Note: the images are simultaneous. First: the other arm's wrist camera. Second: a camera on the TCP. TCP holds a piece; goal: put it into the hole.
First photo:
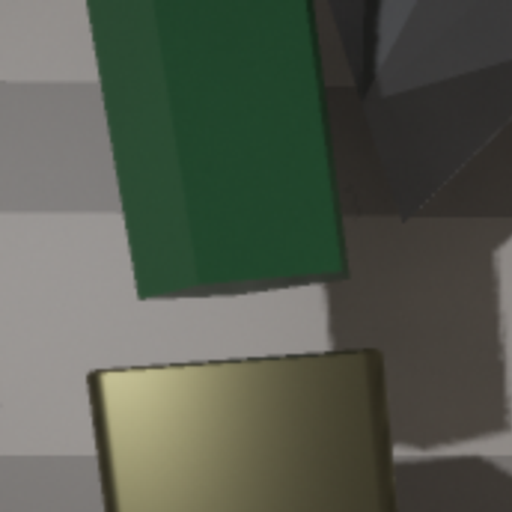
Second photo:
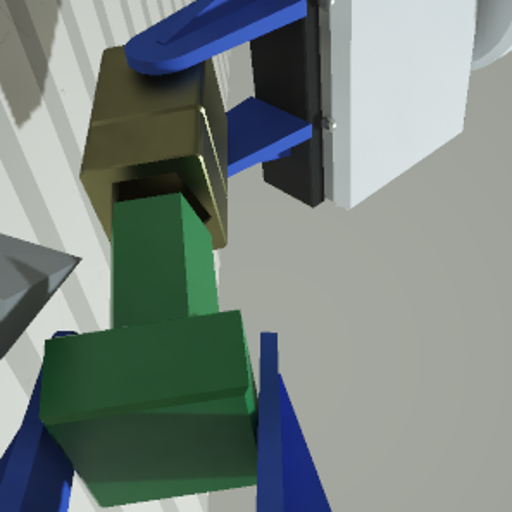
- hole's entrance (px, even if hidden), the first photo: (245, 369)
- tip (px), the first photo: (253, 286)
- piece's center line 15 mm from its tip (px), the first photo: (228, 125)
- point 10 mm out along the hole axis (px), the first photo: (233, 268)
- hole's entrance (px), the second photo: (156, 213)
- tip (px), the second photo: (157, 231)
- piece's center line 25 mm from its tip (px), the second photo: (160, 322)
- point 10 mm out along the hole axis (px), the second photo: (153, 244)
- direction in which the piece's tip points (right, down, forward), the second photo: [-0.11, -0.80, 0.59]
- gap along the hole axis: 8 mm
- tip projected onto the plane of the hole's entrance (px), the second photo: (159, 206)
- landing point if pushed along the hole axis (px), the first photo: (262, 367)

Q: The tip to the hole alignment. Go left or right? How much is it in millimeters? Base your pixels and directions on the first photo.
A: 2 mm left

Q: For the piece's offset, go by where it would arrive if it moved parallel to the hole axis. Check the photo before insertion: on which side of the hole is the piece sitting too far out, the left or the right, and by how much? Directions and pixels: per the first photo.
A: The right, 2 mm

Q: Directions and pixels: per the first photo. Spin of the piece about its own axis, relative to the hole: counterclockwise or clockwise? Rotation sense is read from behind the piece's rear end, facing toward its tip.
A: clockwise

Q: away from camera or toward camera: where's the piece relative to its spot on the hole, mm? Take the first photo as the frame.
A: toward camera, 1 mm

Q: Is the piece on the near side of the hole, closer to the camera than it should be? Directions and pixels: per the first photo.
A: Yes

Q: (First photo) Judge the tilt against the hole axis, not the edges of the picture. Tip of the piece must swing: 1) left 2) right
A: 1

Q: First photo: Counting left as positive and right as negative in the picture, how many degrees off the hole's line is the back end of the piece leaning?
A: 3°

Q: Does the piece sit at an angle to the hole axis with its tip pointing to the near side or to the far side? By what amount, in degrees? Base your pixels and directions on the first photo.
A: 4 degrees to the far side

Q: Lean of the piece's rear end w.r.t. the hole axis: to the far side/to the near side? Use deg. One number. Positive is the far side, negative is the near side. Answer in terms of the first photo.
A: -4
